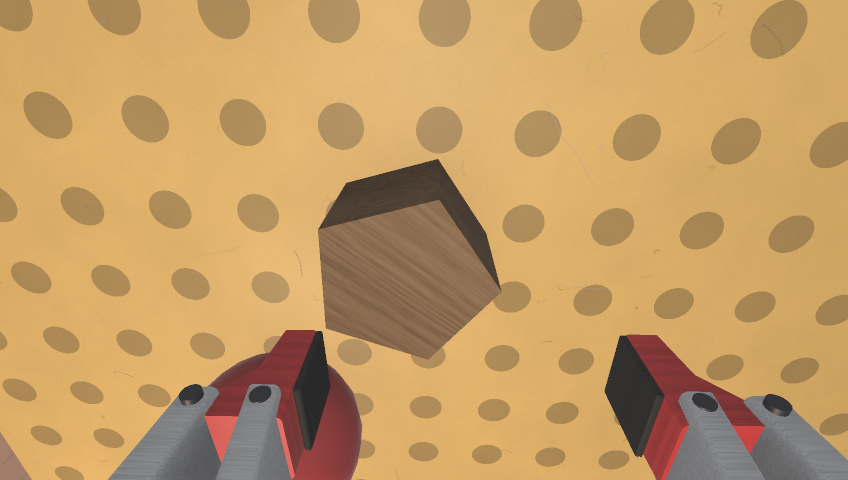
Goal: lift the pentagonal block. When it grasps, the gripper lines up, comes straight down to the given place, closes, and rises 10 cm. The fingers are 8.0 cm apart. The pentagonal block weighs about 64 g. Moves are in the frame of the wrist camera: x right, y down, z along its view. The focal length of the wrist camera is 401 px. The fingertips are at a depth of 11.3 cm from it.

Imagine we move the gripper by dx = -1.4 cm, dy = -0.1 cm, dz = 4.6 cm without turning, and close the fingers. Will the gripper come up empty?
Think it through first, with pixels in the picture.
Open fingertips: (318, 323) and (520, 326)
Their height above the table: 2.5 cm
Way in: clear.
The fingers overlap it by 1.8 cm from their tips.
They only catch its edge, so the first finger pushes it aside.
Answer: Yes.
